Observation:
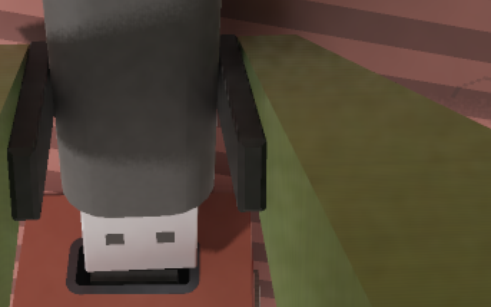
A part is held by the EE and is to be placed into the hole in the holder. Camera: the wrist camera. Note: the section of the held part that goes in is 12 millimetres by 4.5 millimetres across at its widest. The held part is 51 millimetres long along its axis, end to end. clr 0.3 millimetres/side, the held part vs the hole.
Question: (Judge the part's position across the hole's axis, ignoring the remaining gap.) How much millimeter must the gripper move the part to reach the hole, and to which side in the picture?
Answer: 1.0 mm to the left
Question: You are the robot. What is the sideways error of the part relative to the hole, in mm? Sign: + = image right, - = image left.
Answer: +1.0 mm
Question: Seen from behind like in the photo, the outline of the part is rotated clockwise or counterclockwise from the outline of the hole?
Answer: counterclockwise
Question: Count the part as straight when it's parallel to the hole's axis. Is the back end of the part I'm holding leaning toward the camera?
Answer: No.
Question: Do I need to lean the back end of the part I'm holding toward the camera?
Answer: Yes.
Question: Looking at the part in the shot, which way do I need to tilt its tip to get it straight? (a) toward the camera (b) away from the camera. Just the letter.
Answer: b
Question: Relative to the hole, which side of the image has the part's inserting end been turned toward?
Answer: Left
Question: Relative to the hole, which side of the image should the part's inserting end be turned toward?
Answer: Right
